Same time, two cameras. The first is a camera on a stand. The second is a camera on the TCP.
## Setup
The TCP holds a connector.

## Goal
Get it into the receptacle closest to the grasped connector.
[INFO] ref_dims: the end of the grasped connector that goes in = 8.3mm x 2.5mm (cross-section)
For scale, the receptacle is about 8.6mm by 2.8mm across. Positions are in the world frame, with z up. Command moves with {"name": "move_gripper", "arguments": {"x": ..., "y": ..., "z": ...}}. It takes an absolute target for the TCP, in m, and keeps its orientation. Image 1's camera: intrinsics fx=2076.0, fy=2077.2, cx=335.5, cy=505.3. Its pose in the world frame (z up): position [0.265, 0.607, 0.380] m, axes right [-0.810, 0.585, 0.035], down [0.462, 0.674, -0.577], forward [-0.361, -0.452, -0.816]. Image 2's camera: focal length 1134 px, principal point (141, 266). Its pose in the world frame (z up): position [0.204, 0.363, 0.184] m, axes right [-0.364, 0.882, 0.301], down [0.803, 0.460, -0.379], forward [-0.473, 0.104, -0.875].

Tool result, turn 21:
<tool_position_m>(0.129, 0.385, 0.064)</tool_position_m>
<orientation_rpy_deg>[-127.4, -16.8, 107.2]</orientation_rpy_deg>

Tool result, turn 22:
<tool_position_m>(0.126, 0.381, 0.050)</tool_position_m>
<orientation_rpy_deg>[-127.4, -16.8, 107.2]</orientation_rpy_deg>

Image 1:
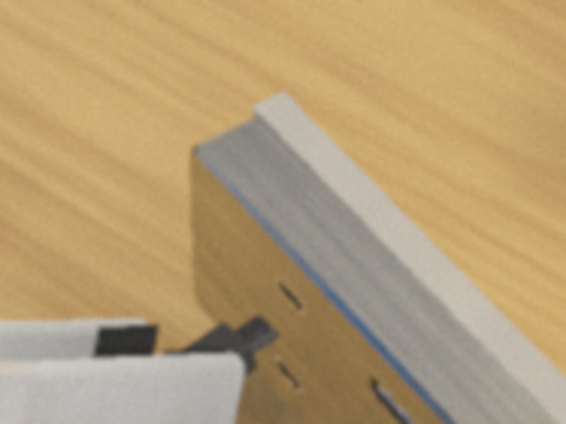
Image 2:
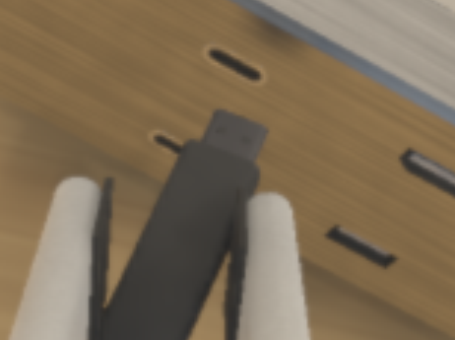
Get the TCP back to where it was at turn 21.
{"name": "move_gripper", "arguments": {"x": 0.129, "y": 0.385, "z": 0.064}}
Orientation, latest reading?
[-127.4, -16.8, 107.2]
